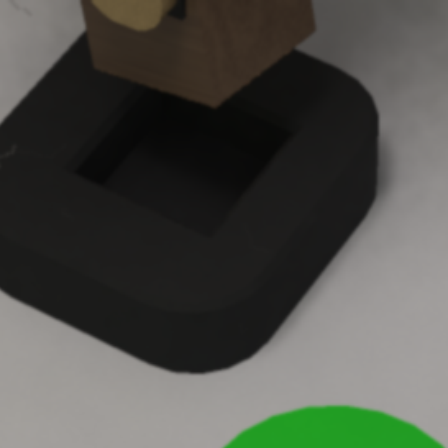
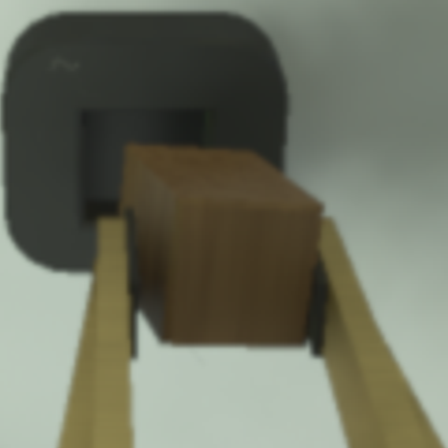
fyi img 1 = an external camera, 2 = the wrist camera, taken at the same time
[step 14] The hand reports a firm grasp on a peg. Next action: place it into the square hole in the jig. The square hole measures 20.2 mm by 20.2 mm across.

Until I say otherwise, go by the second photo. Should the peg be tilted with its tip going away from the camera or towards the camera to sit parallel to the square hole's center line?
Towards
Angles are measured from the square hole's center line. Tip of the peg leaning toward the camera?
No
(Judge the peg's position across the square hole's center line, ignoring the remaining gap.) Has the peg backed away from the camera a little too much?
Yes
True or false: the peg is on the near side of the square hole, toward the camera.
False
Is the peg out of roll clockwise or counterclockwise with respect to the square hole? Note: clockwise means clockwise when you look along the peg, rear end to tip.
Clockwise
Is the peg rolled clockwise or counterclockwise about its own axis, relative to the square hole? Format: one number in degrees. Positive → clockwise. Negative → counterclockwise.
6
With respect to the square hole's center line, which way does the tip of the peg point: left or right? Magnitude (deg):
Left, 11 degrees
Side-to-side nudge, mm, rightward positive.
-5.1 mm
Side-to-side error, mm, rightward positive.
5.1 mm
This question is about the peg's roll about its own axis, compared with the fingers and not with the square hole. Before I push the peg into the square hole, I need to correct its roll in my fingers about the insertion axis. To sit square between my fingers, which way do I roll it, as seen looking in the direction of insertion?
Counterclockwise
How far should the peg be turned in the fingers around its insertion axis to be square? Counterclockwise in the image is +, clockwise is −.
5°
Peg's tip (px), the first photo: [206, 55]
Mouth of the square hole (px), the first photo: [183, 147]
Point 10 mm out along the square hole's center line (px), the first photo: [180, 93]
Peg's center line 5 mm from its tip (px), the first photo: [200, 20]
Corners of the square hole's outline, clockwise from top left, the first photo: [160, 67], [293, 127], [208, 230], [72, 167]
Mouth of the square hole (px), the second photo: [145, 170]
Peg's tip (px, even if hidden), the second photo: [181, 209]
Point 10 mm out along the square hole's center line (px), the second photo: [147, 199]
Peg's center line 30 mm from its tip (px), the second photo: [230, 262]
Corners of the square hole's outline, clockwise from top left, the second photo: [82, 113], [209, 113], [205, 224], [83, 224]
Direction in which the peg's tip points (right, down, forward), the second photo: [-0.14, -0.15, 0.98]
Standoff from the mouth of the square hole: 12.4 mm
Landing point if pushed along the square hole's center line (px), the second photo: [177, 173]
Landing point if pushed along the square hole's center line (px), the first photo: [209, 123]
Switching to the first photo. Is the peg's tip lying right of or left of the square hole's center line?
Right
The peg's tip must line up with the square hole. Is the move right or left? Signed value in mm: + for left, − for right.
3.4
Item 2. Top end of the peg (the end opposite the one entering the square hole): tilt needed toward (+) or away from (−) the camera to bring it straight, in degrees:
16°
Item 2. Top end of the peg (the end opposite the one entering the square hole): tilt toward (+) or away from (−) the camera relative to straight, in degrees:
-16°
